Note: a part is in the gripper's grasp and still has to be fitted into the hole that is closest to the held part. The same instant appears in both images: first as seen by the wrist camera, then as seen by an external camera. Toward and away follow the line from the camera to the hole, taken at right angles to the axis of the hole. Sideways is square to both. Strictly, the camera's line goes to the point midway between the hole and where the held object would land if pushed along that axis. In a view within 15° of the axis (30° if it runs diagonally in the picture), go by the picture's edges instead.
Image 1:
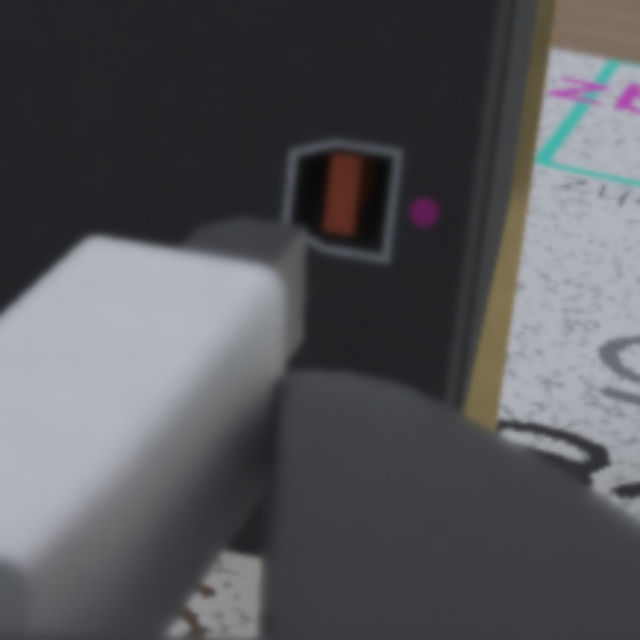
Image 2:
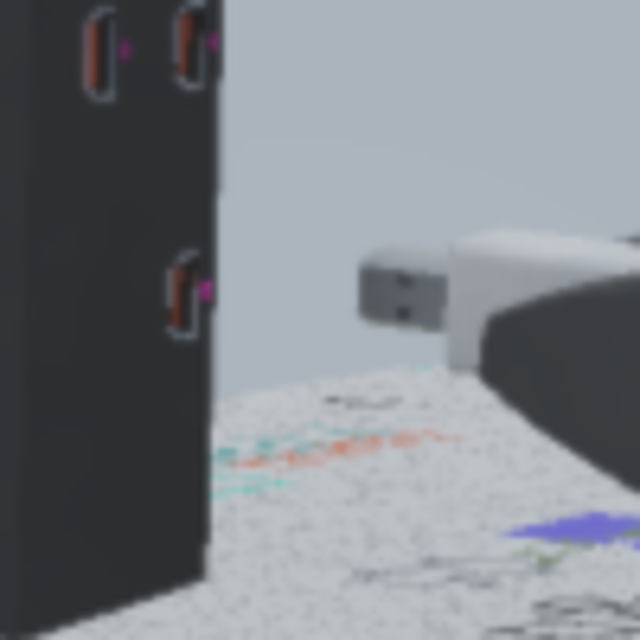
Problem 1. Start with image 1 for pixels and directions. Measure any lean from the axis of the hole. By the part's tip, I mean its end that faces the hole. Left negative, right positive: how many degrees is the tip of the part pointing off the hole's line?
7°
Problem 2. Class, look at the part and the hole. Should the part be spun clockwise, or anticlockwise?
clockwise
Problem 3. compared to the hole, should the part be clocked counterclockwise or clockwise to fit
clockwise
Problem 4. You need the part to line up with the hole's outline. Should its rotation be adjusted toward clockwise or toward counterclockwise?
It should be adjusted toward clockwise.
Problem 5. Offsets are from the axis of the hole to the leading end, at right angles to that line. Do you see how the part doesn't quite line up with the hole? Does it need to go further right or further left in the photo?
It needs to go further right.
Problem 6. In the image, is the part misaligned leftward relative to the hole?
Yes
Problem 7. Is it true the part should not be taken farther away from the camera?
No
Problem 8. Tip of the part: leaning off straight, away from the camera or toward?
Toward
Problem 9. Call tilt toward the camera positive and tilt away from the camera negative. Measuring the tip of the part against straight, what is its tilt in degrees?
+6°
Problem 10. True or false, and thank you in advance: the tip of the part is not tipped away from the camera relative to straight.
True
